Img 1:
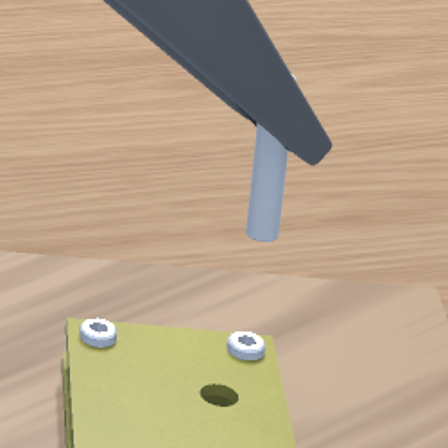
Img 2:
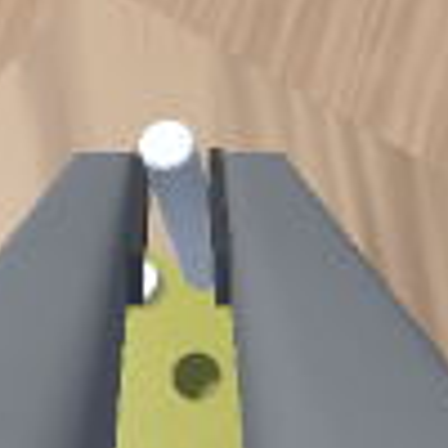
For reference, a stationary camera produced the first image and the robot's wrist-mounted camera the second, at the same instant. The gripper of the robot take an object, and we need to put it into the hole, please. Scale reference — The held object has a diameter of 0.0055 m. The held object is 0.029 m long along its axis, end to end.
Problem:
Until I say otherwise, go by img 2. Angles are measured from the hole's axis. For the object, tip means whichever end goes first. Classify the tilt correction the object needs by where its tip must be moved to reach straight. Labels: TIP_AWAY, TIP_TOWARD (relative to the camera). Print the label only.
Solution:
TIP_AWAY
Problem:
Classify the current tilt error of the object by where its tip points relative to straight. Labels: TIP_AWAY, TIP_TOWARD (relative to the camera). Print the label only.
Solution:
TIP_TOWARD
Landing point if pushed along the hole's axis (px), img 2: (219, 364)
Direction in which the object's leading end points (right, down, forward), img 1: [-0.03, 0.96, 0.29]
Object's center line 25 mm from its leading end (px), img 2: (173, 164)
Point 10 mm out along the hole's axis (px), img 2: (192, 352)
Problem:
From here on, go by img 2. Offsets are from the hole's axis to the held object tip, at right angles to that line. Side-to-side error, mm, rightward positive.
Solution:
3.3 mm
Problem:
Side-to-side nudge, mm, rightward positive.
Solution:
-3.3 mm
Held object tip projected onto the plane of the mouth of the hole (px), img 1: (237, 402)
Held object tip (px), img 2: (205, 269)
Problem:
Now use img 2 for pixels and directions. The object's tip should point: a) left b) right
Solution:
a
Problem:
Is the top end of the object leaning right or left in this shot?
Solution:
Left.
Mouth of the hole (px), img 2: (196, 376)
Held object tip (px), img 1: (261, 235)
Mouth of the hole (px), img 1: (219, 395)
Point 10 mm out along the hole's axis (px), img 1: (226, 347)
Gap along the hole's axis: 33.6 mm
